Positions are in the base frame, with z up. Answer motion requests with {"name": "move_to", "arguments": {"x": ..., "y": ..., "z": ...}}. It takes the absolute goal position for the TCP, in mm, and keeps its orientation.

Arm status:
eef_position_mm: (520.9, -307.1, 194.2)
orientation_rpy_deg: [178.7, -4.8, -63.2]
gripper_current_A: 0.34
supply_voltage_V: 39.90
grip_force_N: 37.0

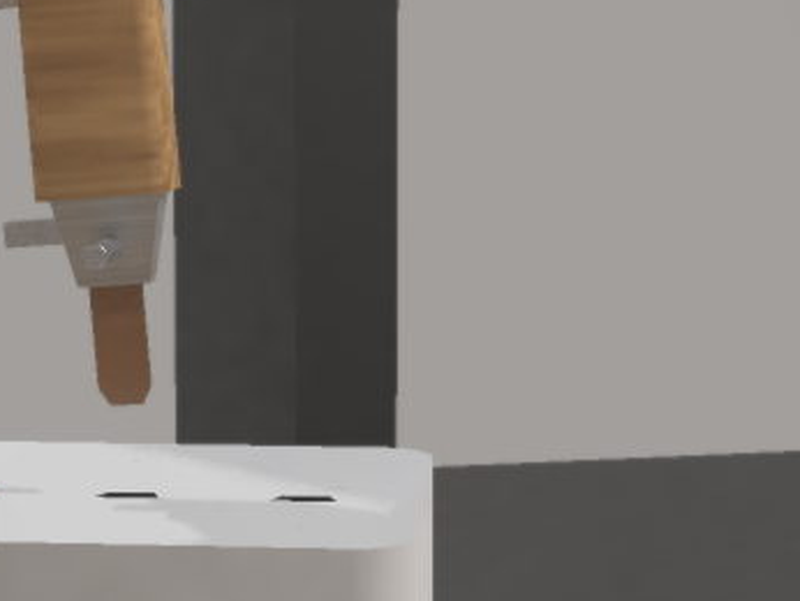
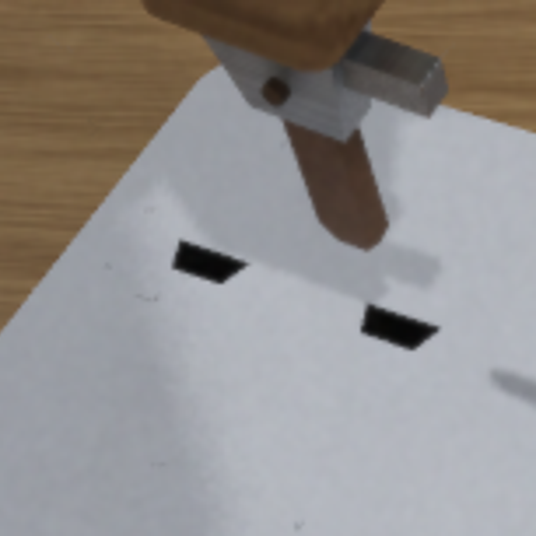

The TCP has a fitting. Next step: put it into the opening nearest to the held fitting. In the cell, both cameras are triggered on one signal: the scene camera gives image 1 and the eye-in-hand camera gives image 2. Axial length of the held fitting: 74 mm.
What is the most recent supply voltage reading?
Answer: 39.90 V
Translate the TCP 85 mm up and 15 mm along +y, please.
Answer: {"name": "move_to", "arguments": {"x": 520.9, "y": -292.1, "z": 279.2}}
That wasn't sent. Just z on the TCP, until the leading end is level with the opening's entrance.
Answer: {"name": "move_to", "arguments": {"x": 520.9, "y": -307.1, "z": 183.6}}
